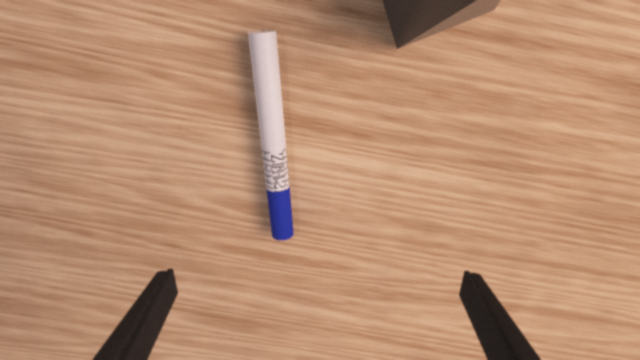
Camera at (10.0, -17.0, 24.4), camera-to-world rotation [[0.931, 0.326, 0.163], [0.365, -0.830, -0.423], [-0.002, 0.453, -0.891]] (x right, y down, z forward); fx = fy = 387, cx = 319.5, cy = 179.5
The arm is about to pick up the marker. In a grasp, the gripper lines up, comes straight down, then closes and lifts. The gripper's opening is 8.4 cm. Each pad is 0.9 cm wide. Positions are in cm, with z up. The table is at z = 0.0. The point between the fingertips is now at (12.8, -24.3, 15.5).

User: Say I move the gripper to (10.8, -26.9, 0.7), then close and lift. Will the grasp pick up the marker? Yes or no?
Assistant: Yes

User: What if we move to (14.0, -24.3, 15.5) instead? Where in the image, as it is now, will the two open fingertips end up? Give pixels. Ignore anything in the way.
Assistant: (216, 291) and (496, 294)

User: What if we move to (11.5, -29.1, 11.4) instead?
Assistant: (155, 286) and (347, 287)
